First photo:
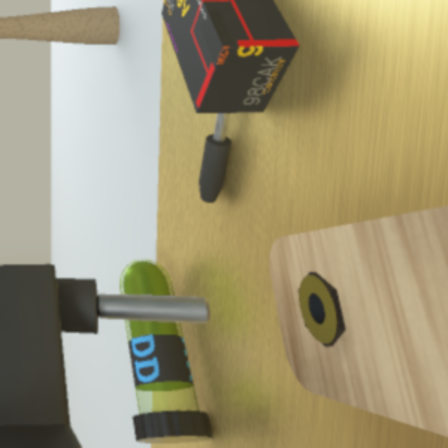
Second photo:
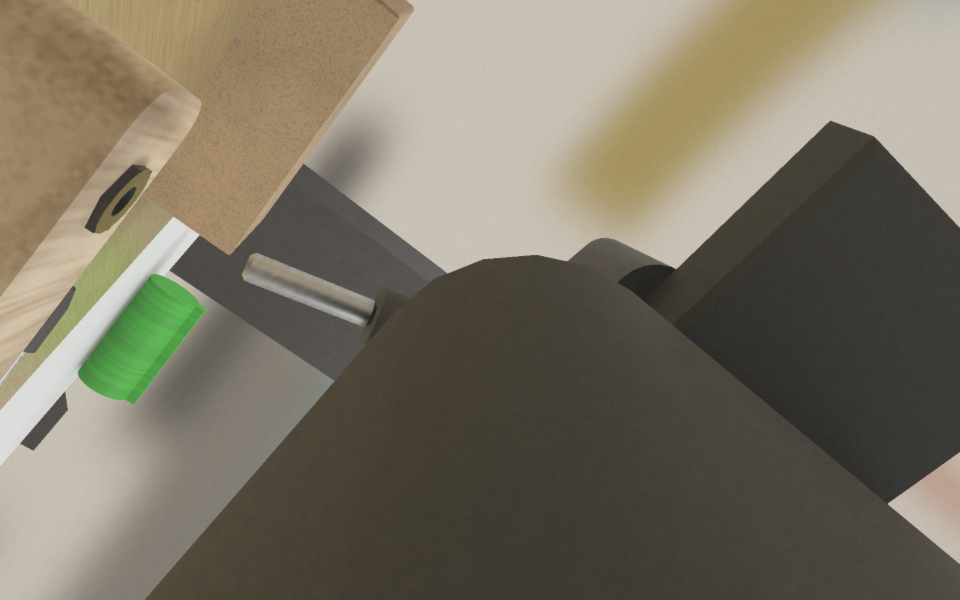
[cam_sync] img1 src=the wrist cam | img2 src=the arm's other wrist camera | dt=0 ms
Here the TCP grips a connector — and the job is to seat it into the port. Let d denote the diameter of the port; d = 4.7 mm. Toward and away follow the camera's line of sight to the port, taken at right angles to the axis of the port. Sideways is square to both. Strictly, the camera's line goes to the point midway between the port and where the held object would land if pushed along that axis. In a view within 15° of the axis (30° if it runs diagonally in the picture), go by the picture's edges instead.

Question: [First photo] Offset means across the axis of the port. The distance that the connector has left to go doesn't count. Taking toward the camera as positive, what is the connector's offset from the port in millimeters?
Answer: -2.2 mm
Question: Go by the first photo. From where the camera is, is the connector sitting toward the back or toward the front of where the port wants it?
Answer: back
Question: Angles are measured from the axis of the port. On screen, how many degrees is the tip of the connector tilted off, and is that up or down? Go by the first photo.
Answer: 3°, down
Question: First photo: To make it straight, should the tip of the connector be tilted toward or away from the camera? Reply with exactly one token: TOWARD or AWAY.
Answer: AWAY
